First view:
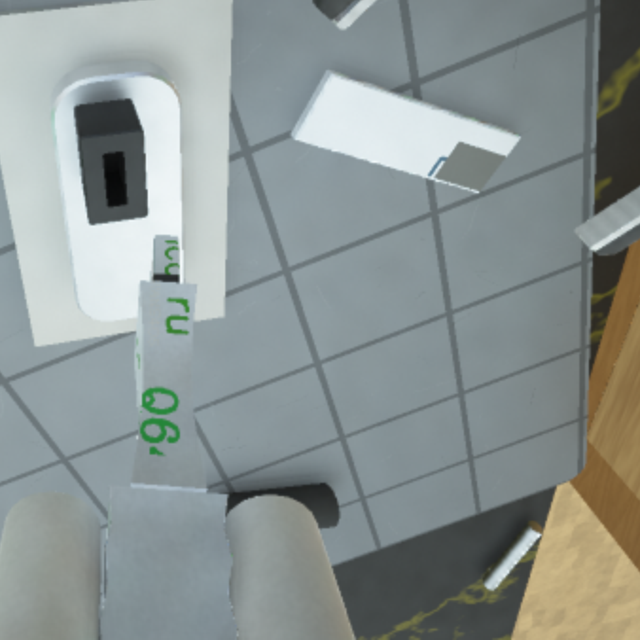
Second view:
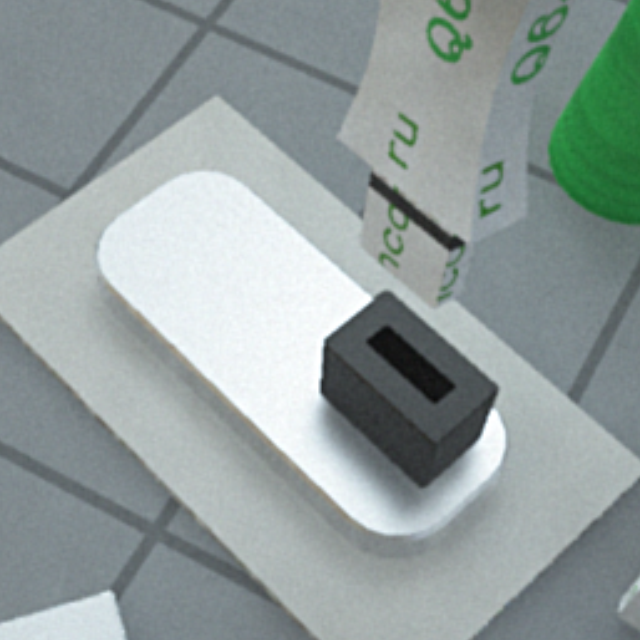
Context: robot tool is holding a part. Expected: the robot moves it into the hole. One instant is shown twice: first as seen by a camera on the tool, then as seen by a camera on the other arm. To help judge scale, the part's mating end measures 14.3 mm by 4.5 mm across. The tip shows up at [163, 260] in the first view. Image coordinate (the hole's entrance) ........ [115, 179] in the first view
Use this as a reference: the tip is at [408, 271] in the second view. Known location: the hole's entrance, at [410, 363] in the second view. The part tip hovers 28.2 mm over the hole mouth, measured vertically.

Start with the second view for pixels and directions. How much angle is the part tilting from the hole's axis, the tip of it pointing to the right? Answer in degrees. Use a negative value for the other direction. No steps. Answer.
-1

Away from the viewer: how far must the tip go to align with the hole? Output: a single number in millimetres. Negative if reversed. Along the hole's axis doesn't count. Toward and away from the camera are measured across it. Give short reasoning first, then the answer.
The second view: tip at [408, 271], hole at [410, 363]
The first view: tip at [163, 260], hole at [115, 179]
Let g be the gap along the axis, d the offset away from the second view's camera, and s the offset to the right in the second view
s ≈ -2.7 mm
In the second view it looks 11.0 mm out along the axis: 0.52 g + 0.85 d + 0.01 s = 11.0
In the first view it looks 5.1 mm across the axis (right is positive): -0.89 d - 0.46 s = 5.1
Solving: g = 28.3 mm, d = -4.3 mm
Answer: 4.3

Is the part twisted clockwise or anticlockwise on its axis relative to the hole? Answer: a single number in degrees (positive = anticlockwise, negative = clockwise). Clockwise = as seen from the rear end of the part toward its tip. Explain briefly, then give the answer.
Across its tip, its midline runs from [372, 240] to [446, 303]
Matched to the hole, that would run from [368, 242] to [449, 301]
So it's rolled about 5° clockwise
Answer: -5

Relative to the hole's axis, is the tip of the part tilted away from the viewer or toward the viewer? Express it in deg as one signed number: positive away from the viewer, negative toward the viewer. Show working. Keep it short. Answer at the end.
Tip at [408, 271]
30 mm back along its center line: [457, 45]
If it were straight, that would be at [442, 91]
The difference has a component of 55.3 px away from the viewer
At about 7.59 px/mm, that's 55.3 / 7.59 = 7.3 mm
Its rear end leans asin(7.3 / 30) = 14° that way, so its tip points toward the viewer
Answer: -14
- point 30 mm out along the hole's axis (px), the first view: [138, 272]
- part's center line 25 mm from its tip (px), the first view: [163, 386]
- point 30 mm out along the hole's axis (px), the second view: [437, 237]
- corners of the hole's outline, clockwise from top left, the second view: [364, 341], [386, 323], [457, 386], [434, 405]
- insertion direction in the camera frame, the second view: [-0.02, 0.39, 0.92]
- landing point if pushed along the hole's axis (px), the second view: [387, 385]
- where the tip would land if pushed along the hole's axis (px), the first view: [137, 175]

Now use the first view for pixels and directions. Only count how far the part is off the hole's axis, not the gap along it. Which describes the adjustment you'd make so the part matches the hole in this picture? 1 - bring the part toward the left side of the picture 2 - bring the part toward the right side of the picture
1

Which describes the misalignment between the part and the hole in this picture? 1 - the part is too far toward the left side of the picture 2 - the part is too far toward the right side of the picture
2
